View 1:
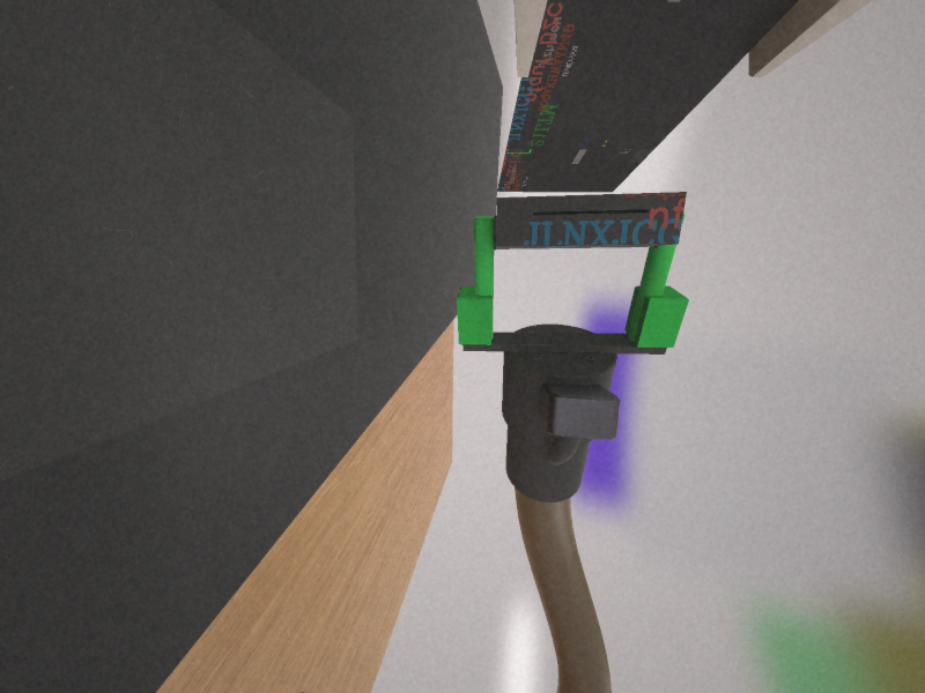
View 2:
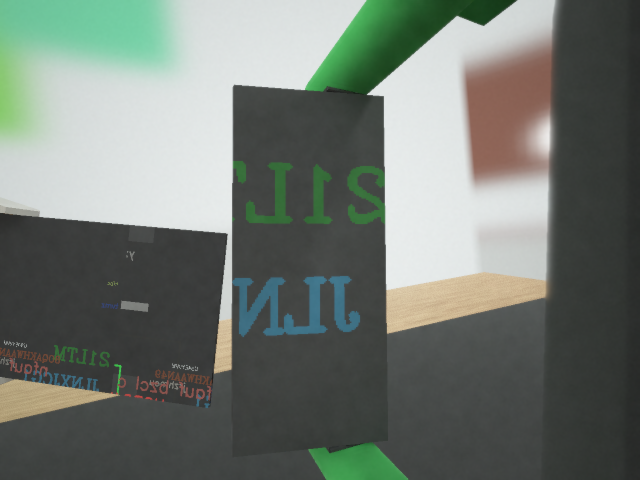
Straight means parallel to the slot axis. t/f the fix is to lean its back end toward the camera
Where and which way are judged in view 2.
true
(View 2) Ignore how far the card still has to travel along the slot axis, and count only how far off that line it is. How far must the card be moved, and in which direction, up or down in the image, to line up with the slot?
17.4 mm up
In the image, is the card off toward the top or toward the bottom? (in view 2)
Bottom
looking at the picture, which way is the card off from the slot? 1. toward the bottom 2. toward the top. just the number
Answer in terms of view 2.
1
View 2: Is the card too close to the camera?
No.
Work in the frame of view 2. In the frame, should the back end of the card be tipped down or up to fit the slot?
down
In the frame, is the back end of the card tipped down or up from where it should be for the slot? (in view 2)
up
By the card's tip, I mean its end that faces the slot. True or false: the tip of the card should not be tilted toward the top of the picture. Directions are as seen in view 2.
False
